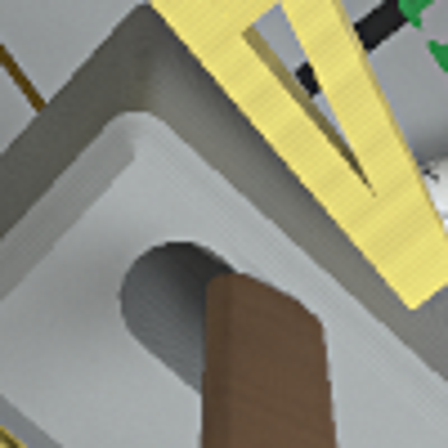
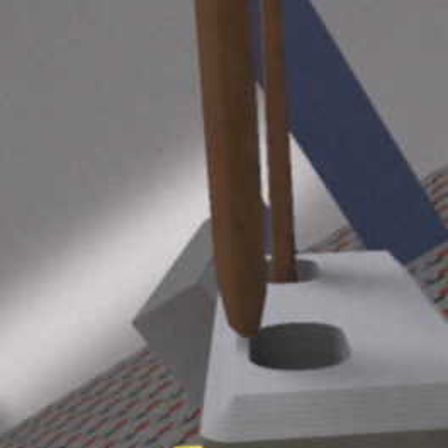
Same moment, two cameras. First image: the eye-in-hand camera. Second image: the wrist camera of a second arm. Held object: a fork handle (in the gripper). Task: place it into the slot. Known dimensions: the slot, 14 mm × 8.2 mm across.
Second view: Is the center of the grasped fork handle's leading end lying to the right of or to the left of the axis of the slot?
left
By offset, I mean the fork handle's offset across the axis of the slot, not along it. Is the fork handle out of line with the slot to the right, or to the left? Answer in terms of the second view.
left
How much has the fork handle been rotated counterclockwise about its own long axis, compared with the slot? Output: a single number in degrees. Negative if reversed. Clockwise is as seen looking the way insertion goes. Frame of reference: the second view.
+17
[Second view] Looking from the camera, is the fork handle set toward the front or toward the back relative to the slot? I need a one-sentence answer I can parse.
It is set toward the back.
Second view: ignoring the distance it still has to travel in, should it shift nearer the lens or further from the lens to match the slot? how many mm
nearer the lens, 0.6 mm
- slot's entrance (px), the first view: [212, 328]
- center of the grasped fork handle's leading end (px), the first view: [264, 294]
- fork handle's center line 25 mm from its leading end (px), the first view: [269, 426]
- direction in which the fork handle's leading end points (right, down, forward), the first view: [-0.03, -0.43, 0.90]
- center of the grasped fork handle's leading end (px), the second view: [243, 330]
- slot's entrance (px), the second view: [298, 344]
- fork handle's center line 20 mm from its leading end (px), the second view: [226, 72]
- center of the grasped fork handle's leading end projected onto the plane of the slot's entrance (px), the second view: [244, 345]
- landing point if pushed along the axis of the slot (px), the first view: [264, 289]
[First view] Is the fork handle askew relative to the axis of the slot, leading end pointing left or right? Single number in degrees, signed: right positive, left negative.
0
